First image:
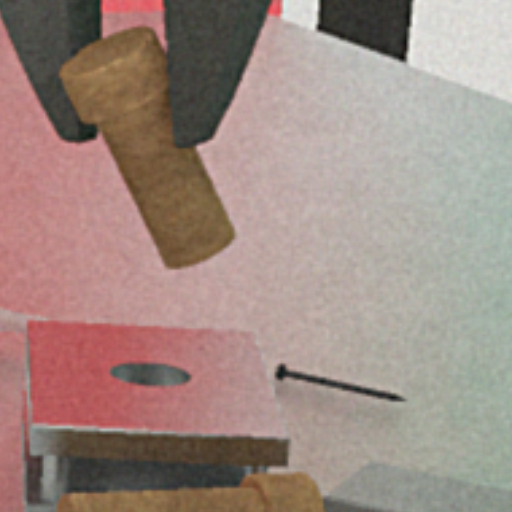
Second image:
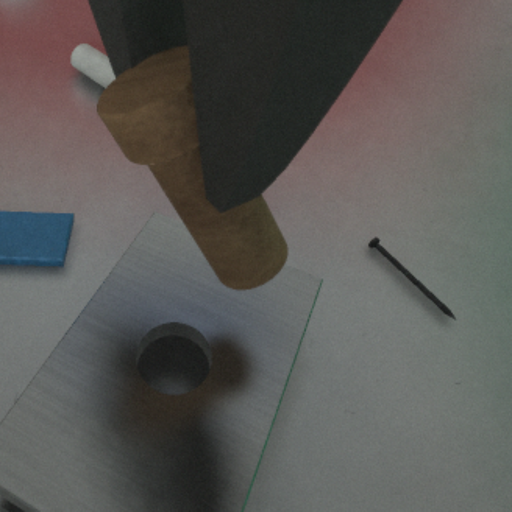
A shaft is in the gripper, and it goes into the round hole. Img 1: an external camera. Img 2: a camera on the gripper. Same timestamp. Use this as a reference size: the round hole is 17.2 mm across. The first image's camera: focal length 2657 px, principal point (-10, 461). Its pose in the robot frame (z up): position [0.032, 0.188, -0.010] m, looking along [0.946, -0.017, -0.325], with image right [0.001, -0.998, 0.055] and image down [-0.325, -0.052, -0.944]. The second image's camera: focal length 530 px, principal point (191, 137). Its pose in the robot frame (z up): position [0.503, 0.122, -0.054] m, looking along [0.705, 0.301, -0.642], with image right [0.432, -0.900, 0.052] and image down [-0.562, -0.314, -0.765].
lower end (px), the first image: (200, 248)
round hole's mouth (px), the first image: (150, 374)
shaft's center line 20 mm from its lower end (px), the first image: (161, 166)
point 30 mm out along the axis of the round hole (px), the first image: (161, 233)
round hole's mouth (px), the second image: (174, 356)
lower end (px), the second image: (251, 258)
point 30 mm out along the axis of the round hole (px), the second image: (179, 278)
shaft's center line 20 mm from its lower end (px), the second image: (213, 191)
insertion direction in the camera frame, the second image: [-0.05, 0.76, 0.64]
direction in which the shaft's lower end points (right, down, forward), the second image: [0.43, 0.77, 0.47]
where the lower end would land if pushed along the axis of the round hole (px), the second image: (239, 317)
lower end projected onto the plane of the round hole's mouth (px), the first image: (191, 354)
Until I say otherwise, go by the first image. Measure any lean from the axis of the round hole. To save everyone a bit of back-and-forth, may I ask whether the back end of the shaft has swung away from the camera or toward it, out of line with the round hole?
Toward
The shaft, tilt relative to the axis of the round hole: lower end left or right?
right
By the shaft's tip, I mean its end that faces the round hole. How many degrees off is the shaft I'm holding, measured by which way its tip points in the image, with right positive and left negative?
28°
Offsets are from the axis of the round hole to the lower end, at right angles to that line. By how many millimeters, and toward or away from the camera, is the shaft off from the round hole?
17 mm away from the camera.
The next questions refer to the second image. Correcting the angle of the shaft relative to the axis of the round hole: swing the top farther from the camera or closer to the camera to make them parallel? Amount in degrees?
4° closer
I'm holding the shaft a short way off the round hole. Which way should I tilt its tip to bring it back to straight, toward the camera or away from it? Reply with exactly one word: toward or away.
away
